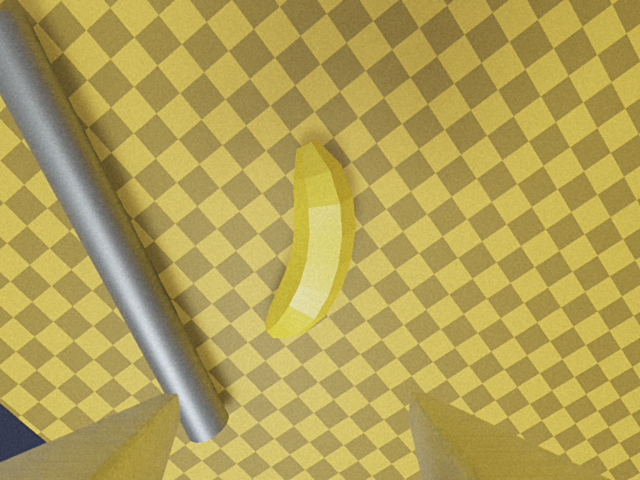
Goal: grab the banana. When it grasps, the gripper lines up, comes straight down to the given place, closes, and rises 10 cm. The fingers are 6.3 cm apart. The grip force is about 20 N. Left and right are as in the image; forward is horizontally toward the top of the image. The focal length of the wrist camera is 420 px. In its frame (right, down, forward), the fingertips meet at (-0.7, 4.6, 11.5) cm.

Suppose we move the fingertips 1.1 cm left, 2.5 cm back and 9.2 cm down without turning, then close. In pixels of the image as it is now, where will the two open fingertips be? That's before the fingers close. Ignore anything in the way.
(216, 326) and (342, 326)

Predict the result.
It slips out of the fingers as they lift.

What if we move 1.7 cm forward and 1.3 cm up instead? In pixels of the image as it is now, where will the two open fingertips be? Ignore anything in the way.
(156, 381) and (425, 380)

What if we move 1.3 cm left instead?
(131, 406) and (362, 406)

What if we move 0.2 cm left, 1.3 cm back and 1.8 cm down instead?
(193, 403) and (388, 402)

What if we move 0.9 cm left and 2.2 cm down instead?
(170, 360) and (365, 360)
